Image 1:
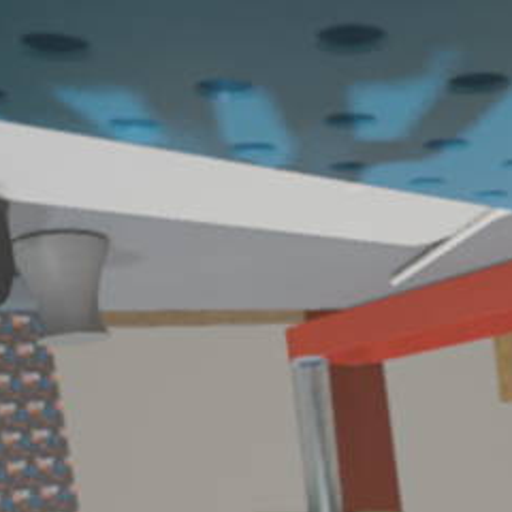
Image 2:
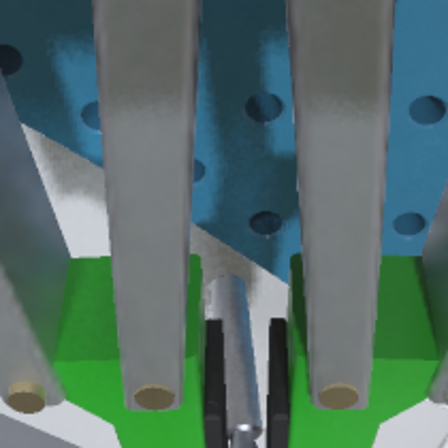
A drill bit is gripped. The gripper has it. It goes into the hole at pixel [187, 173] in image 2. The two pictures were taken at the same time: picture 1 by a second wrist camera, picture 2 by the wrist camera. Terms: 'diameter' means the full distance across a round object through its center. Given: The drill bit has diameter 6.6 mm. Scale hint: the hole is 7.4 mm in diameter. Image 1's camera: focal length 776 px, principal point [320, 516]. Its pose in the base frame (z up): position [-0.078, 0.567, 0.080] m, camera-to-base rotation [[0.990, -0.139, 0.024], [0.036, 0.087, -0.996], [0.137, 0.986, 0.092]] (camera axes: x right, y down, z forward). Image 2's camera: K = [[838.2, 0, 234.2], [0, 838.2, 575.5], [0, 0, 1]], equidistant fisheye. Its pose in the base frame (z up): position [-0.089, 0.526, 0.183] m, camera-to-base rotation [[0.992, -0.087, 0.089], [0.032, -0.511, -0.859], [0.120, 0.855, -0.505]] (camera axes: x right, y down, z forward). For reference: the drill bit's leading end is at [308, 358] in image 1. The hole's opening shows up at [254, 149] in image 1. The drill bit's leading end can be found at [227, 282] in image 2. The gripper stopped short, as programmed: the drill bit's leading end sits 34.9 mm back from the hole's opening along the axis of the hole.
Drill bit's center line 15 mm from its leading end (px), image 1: [317, 440]
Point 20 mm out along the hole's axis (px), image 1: [257, 272]
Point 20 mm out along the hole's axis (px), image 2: [183, 237]
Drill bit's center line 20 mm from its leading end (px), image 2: [237, 378]
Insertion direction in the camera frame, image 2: [0.00, -0.92, 0.39]
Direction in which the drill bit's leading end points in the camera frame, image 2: [-0.09, -0.97, 0.24]
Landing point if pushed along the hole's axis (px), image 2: [228, 162]
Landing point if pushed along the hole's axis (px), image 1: [304, 144]
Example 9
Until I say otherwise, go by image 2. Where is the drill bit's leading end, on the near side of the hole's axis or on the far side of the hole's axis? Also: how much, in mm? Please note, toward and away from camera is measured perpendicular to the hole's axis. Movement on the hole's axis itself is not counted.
Near side, 3.2 mm
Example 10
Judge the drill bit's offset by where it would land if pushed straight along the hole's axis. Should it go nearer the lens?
No
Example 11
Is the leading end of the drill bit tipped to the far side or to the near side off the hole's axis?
Near side
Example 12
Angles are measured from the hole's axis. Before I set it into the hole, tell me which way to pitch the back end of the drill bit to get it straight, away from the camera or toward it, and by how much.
Toward the camera by 8°
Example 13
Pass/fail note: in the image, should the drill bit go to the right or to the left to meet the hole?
To the left
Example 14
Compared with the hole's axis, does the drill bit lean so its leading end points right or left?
Left
